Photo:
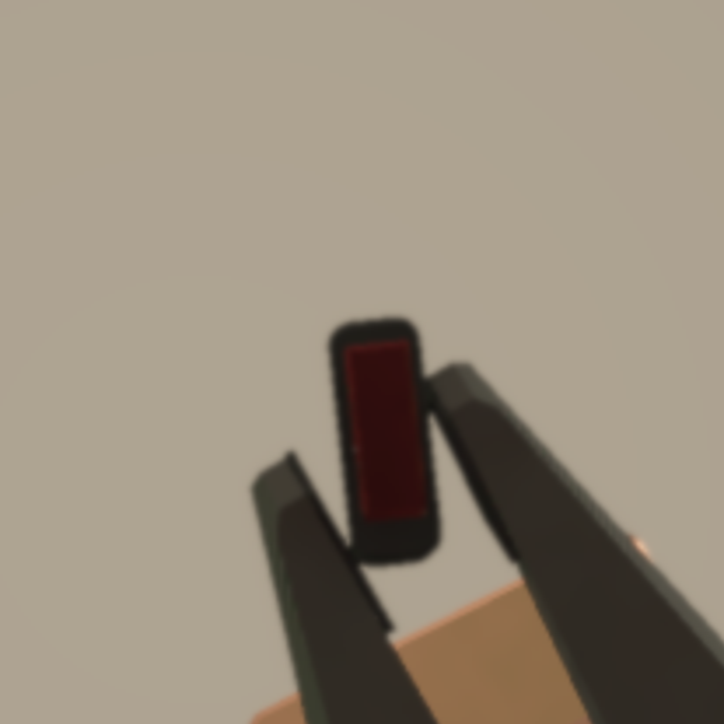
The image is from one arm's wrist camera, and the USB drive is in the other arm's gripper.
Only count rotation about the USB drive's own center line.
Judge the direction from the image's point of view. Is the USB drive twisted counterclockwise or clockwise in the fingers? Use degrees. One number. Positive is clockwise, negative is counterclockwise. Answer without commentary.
+23
